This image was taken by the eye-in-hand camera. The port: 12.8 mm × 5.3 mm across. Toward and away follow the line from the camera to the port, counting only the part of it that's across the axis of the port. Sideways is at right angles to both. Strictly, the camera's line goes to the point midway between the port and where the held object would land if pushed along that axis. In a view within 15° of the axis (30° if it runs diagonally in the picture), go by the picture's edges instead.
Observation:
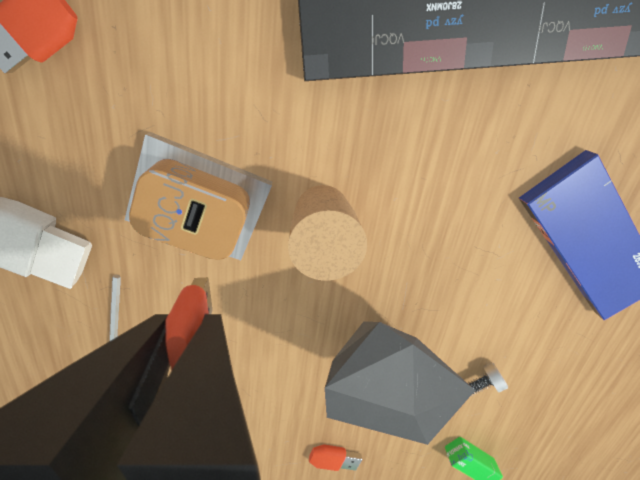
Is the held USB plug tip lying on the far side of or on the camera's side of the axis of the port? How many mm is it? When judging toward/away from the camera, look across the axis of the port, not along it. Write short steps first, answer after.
Leading end at [203, 294], port at [193, 216]
Gap along the axis ≈ 32.3 mm
Pushed straight in, it lands at [221, 246]
Its miss has a component of 15.5 px away from the camera
Scale that way ≈ 2.28 px/mm
Offset = 15.5 / 2.28 = 6.8 mm
Answer: 6.8 mm to the far side

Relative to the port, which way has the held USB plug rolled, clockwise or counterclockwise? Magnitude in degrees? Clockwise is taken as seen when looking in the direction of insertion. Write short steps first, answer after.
Across its leading end, its midline runs from [196, 294] to [210, 293]
Matched to the port, that would run from [196, 292] to [210, 296]
So it's rolled about 25° counterclockwise
Answer: 25 deg counterclockwise

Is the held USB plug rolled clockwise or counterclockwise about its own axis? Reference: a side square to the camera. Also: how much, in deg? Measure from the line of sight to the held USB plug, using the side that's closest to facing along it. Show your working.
Across its leading end, its midline runs from [196, 294] to [210, 293]
Square to the camera, that would run from [196, 292] to [210, 296]
So it's rolled about 25° counterclockwise
Answer: 25 deg counterclockwise

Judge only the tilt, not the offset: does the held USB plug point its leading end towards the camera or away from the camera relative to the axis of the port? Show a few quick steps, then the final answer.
If it were straight, the held USB plug would be seen about 38° from end-on
It's seen about 29° from end-on
Its rear end leans 38 - 29 = 9° towards the camera, so its leading end points away from the camera
Answer: away

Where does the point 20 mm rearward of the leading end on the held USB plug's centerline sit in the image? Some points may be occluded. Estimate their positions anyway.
[190, 328]

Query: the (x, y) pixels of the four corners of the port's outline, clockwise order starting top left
[191, 199], [205, 204], [195, 233], [182, 228]

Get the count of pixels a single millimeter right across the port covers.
2.8

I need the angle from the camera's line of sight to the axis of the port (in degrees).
28

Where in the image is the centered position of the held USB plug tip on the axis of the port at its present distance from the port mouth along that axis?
[167, 260]

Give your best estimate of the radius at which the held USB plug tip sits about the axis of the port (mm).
15.7
